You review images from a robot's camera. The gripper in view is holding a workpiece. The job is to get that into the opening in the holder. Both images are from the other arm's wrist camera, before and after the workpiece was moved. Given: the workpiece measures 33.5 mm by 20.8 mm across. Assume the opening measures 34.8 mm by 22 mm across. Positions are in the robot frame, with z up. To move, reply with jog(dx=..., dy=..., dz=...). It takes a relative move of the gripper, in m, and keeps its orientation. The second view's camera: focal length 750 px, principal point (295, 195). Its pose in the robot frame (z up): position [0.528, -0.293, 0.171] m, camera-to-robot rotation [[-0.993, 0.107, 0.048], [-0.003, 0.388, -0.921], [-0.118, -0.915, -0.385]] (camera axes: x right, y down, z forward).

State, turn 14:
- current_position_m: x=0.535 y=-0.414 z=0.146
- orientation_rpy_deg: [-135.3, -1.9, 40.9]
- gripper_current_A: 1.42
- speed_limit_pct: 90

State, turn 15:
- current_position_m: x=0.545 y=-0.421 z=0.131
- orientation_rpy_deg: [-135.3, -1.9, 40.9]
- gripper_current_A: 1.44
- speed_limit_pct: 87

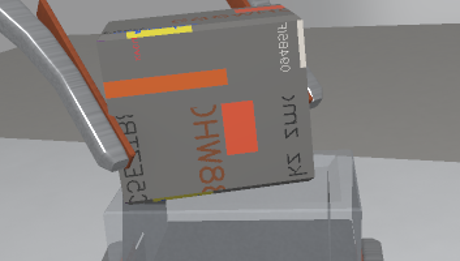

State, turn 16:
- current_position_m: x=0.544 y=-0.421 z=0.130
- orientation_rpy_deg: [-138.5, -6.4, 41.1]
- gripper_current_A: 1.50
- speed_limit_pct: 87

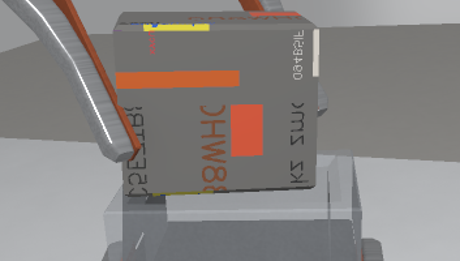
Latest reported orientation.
[-138.5, -6.4, 41.1]

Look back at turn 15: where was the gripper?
x=0.545 y=-0.421 z=0.131

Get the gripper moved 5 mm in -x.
jog(dx=-0.005, dy=0.000, dz=0.000)
